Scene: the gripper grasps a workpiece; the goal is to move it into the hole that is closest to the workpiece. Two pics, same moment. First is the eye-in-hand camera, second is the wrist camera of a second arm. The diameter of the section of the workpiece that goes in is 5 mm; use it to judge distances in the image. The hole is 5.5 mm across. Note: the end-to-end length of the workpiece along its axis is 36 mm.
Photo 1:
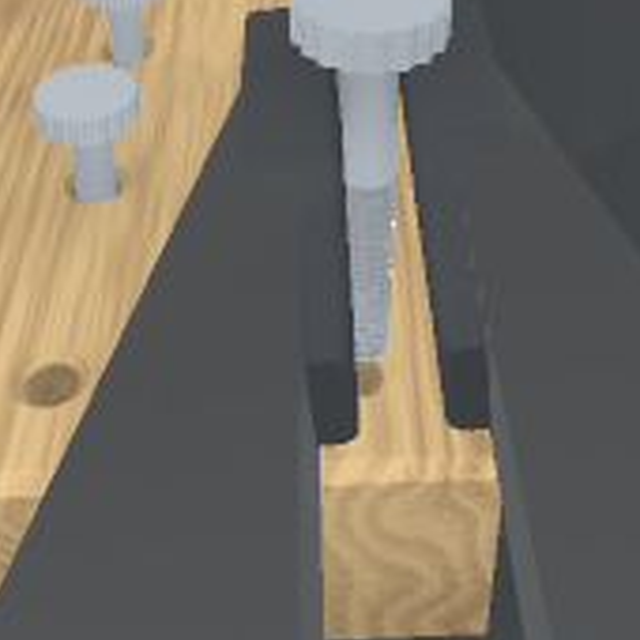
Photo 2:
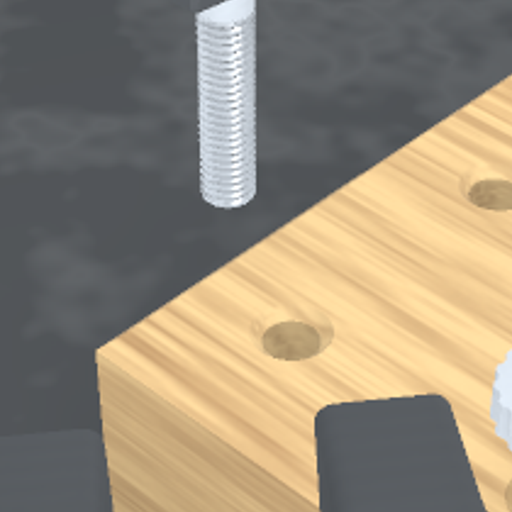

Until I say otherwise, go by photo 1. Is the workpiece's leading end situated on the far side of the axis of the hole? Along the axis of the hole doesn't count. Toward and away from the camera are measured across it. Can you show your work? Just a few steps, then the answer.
Photo 1: leading end at [361, 342], hole at [356, 367]
Photo 2: leading end at [228, 192], hole at [291, 331]
Let g be the gap along the axis, d the offset away from photo 1's camera, and s the offset to the right in photo 1
s ≈ 0.5 mm
In photo 1 it looks 2.1 mm out along the axis: 0.68 g + 0.74 d = 2.1
In photo 2 it looks 12.4 mm out along the axis: 0.74 g - 0.49 d - 0.46 s = 12.4
Solving: g = 11.8 mm, d = -8.0 mm
=> no
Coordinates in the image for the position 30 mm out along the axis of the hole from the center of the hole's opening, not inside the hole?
[361, 122]
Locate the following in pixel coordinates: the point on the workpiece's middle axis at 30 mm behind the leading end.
[369, 58]
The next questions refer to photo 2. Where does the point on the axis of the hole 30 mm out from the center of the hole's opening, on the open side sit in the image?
[295, 56]
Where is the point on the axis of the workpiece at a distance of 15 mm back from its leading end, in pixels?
[226, 50]
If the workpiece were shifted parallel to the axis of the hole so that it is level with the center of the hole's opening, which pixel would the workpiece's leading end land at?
[230, 291]
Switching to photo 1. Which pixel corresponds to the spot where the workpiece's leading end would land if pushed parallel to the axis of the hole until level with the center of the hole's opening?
[359, 433]
